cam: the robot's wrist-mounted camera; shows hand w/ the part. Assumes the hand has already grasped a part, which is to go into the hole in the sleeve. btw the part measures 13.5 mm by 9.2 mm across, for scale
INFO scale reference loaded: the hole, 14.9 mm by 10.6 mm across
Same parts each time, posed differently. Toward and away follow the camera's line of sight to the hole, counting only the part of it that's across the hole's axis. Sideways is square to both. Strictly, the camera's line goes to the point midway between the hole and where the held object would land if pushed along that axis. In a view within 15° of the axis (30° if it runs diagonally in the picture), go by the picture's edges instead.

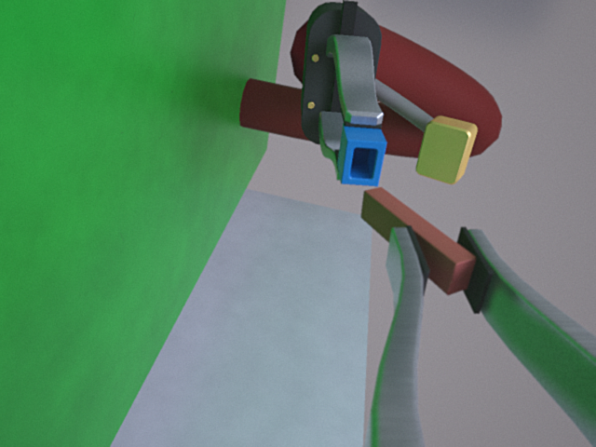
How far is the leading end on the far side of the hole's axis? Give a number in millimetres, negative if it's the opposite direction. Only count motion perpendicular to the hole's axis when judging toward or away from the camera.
8.6

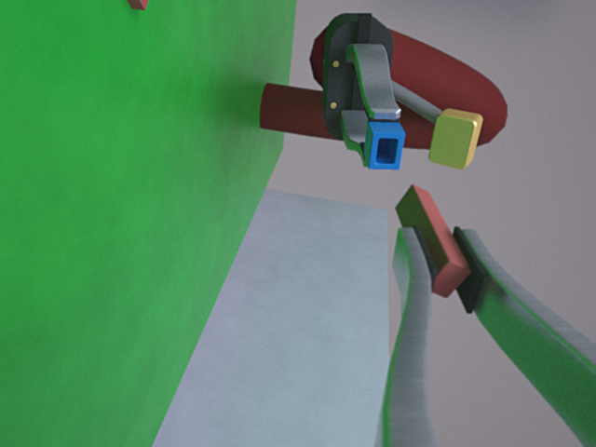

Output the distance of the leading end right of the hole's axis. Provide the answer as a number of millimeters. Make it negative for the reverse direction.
1.5

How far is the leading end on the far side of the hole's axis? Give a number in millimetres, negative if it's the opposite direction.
-2.3

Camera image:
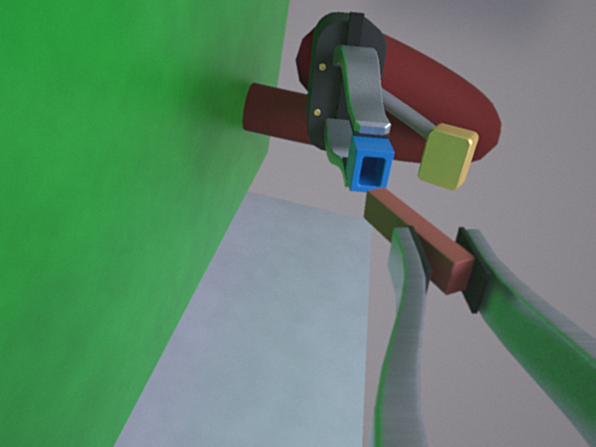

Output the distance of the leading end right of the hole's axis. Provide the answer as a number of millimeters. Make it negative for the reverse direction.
-3.0

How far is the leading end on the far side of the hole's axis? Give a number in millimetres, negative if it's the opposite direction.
1.3

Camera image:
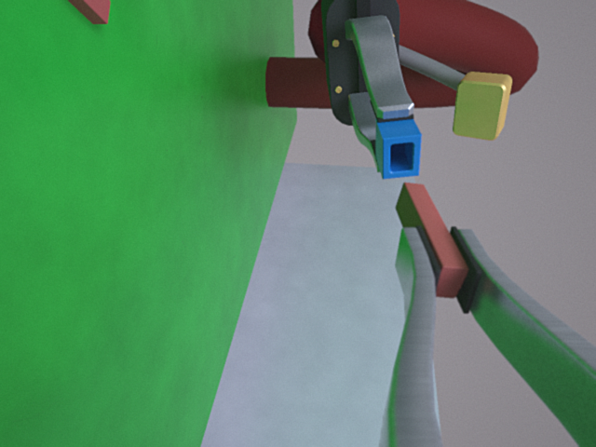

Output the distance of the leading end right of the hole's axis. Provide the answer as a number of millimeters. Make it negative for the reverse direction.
-3.0

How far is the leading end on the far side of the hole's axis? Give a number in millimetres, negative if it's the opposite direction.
3.3
